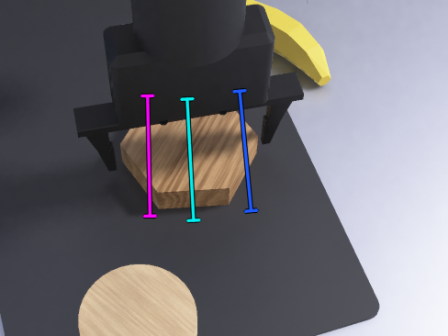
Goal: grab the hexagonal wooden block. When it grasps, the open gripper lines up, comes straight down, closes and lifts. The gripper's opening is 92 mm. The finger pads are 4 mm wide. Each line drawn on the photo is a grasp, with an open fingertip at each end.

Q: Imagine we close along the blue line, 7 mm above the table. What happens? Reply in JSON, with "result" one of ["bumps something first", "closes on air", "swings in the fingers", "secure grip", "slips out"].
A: {"result": "slips out"}
